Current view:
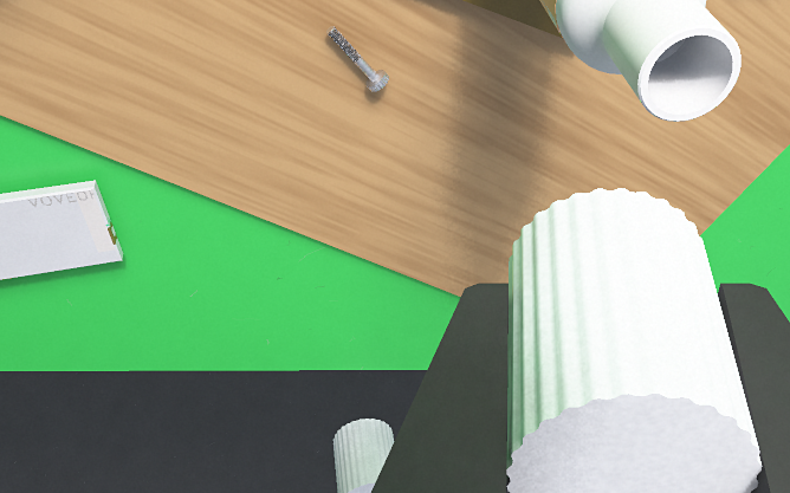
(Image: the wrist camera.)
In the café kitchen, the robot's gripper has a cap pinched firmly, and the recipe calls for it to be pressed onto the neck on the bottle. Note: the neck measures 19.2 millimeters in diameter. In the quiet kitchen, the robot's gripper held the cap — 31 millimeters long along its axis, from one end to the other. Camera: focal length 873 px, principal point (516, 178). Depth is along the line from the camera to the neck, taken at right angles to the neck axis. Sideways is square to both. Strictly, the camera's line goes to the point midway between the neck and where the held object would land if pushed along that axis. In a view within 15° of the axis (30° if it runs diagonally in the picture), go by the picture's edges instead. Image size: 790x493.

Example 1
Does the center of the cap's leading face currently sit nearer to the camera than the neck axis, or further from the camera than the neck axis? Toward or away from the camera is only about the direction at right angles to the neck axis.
Nearer
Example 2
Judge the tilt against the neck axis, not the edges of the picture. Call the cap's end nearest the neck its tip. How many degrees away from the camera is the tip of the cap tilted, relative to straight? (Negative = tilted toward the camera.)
8°
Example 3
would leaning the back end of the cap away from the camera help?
yes
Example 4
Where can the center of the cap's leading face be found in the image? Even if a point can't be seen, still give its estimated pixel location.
(606, 266)
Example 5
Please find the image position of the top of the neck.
(690, 76)
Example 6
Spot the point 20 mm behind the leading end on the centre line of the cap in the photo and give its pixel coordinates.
(622, 390)
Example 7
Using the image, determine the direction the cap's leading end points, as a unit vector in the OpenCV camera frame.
[0.00, -0.58, 0.81]
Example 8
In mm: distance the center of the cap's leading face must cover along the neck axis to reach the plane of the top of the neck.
44.2 mm
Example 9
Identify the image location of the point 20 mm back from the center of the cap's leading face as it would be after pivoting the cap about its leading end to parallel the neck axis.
(665, 388)
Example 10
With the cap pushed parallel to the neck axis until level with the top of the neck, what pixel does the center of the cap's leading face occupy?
(521, 90)
